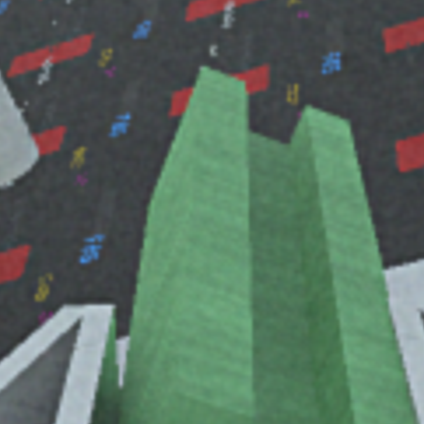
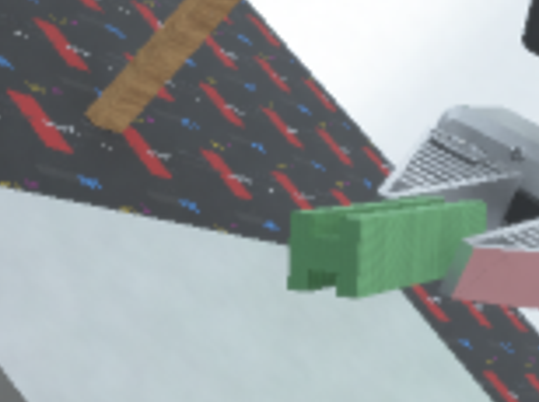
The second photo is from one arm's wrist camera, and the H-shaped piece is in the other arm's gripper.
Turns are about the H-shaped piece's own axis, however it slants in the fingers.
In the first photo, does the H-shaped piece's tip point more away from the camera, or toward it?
away
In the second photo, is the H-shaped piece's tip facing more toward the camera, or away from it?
toward
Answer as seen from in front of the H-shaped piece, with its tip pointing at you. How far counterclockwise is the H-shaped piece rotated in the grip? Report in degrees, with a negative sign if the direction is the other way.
22.6
